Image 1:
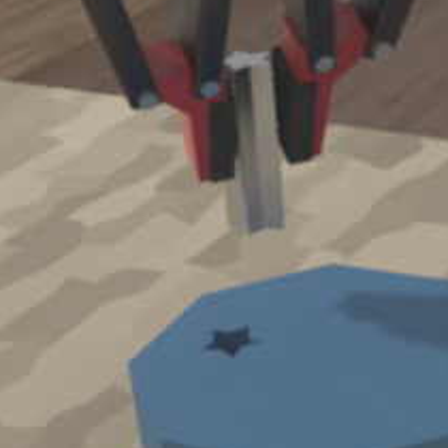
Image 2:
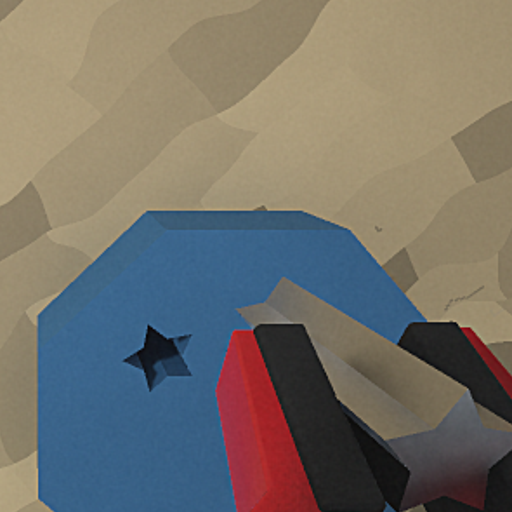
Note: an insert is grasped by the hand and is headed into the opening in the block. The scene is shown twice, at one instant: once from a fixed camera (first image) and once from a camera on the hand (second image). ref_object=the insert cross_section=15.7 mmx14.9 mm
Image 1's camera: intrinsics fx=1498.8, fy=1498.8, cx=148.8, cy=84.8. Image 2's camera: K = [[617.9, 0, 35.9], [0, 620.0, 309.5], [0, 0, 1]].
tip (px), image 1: (259, 222)
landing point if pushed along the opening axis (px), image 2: (237, 285)
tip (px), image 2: (277, 321)
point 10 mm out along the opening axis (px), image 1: (226, 306)
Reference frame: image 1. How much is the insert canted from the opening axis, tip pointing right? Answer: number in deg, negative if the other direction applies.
-2
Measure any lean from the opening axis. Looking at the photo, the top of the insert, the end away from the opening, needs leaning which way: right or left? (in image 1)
left
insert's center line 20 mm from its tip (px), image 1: (252, 151)
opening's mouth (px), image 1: (231, 340)
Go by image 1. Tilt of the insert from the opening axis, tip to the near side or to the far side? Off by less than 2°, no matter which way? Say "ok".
ok
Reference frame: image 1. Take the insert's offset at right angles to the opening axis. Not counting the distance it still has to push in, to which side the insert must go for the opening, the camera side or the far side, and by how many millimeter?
To the camera side, 19.2 mm.
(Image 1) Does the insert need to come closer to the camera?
Yes.
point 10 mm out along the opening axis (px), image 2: (170, 377)
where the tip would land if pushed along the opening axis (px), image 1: (269, 299)
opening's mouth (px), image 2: (160, 357)
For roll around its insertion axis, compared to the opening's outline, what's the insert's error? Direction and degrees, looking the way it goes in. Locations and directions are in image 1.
Clockwise 22°
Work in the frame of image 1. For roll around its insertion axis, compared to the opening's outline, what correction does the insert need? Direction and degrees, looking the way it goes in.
Counterclockwise 22°
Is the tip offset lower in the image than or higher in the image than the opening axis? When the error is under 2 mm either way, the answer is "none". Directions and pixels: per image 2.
higher
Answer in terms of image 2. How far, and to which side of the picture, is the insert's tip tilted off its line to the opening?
3° to the left
